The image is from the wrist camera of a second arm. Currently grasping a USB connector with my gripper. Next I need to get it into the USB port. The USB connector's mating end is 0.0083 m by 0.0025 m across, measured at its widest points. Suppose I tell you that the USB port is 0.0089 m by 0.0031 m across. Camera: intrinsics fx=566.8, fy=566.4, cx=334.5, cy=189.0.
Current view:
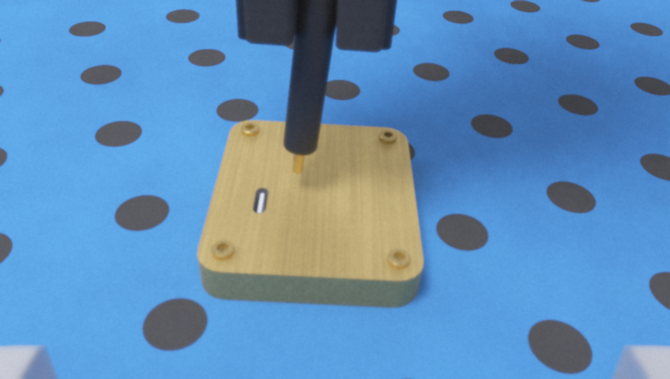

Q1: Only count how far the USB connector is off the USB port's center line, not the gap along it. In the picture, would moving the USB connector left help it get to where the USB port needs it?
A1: Yes

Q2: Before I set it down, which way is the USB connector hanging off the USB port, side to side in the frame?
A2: Right

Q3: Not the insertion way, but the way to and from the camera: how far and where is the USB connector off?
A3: 7.3 mm too far from the camera

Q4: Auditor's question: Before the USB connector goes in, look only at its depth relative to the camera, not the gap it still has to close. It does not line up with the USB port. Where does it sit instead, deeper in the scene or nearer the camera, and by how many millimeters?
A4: Deeper in the scene, 7.3 mm

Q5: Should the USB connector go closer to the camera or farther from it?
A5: Closer

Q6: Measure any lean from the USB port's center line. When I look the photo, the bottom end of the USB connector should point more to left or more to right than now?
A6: right

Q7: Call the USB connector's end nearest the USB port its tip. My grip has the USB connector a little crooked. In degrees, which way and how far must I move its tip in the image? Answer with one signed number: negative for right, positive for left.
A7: -6°

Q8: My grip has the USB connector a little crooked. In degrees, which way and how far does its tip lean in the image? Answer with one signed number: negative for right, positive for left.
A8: 6°

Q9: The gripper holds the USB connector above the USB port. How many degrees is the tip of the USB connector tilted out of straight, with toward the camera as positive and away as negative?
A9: +2°

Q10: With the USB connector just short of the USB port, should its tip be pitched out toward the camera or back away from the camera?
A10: Back away from the camera

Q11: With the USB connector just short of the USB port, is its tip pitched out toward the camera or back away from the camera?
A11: Out toward the camera
